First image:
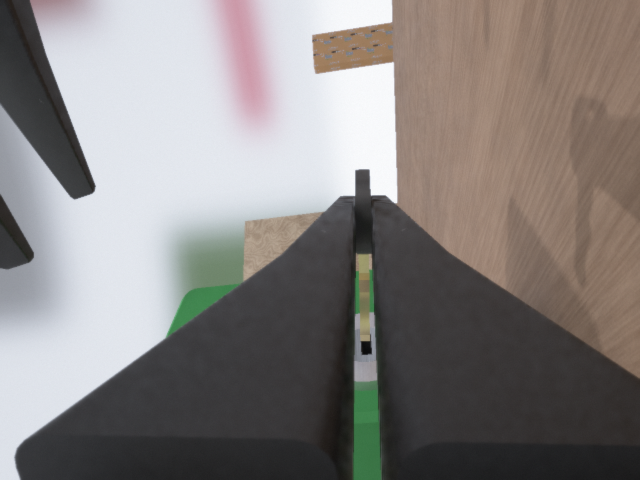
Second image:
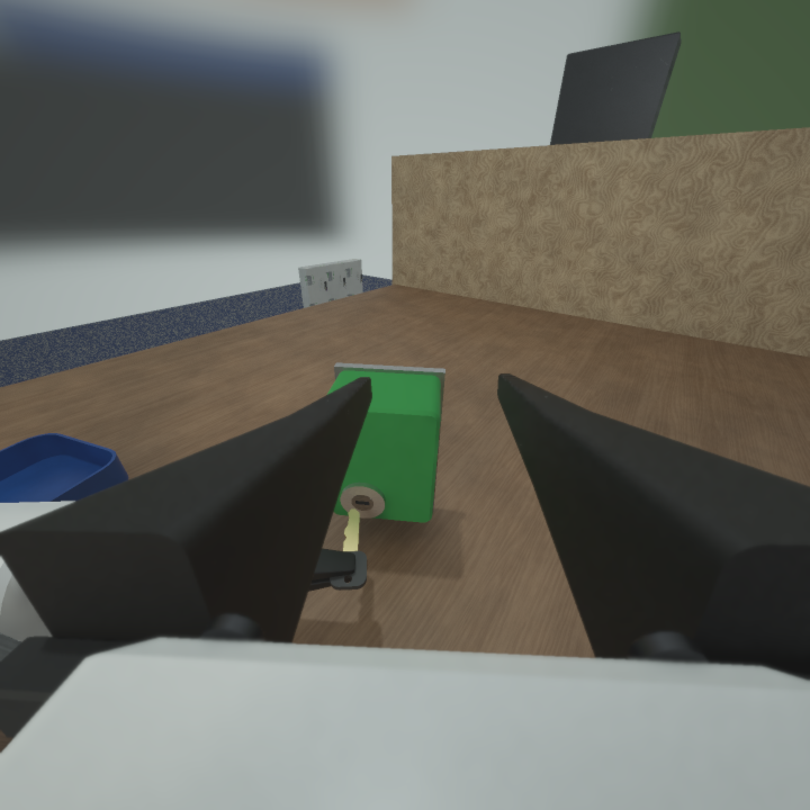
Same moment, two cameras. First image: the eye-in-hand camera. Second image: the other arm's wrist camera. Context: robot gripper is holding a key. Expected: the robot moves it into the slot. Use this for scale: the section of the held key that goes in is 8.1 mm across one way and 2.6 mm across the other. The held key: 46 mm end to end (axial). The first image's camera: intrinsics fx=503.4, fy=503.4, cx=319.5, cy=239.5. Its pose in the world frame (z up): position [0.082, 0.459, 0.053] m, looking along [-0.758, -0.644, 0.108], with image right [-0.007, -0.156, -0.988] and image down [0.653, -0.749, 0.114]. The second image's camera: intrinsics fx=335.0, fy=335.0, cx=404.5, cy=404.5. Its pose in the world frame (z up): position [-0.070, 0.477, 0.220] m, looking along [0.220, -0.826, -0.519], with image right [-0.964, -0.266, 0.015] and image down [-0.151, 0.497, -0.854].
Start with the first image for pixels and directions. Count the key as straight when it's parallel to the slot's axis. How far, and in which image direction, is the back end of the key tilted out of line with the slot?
6° to the right
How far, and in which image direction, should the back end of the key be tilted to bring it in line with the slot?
6° to the left
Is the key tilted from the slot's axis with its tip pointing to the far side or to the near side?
near side
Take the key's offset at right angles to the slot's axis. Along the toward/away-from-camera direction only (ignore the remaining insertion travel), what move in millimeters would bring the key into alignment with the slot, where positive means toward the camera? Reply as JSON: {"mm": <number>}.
{"mm": -4.5}
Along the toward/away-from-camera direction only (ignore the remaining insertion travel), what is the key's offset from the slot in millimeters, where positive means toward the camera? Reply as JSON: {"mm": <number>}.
{"mm": 4.5}
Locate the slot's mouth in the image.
(366, 344)
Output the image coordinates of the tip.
(365, 338)
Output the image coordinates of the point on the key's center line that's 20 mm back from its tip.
(364, 272)
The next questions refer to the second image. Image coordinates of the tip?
(353, 510)
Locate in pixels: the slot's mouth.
(362, 502)
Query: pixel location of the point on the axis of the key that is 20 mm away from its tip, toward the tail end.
(351, 540)
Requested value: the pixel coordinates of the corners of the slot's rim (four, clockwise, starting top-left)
(355, 500), (369, 501), (369, 505), (355, 504)
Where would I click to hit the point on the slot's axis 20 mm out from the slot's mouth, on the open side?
(355, 529)
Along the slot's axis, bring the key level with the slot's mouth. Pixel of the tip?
(355, 502)
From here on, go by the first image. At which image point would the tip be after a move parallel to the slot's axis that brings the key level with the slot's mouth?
(367, 355)
